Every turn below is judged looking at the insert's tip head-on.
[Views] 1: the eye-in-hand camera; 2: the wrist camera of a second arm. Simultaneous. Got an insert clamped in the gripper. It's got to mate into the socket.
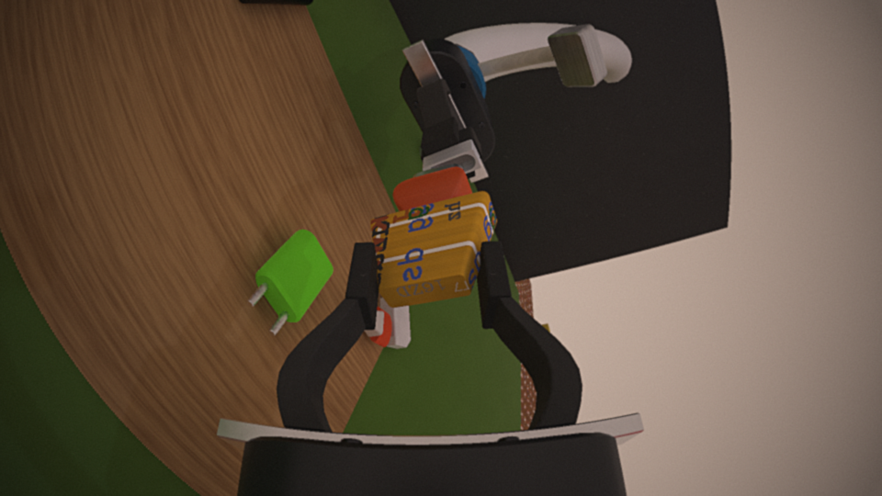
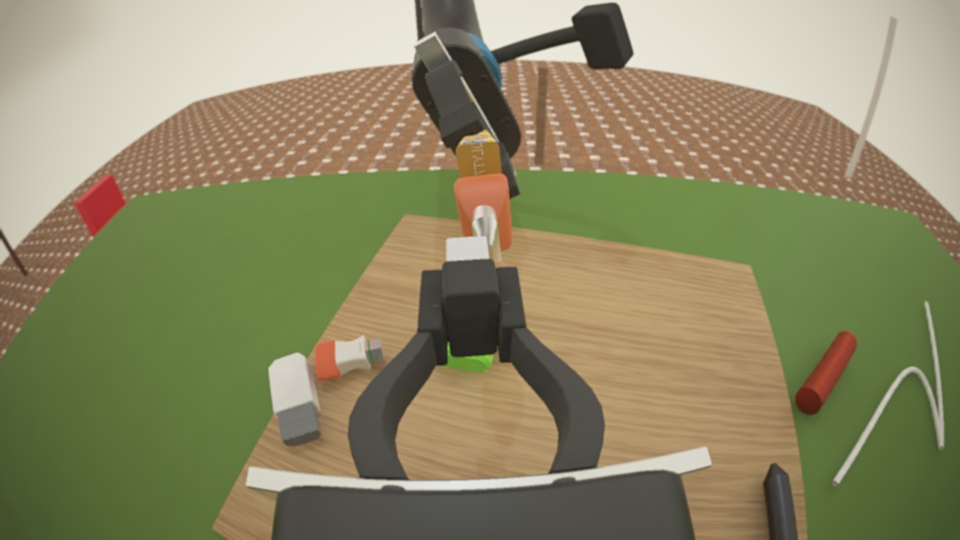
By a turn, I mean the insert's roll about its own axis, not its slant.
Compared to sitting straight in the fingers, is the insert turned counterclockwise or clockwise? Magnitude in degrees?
20 deg clockwise
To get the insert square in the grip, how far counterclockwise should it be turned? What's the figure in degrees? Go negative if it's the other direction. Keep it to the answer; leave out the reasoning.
20
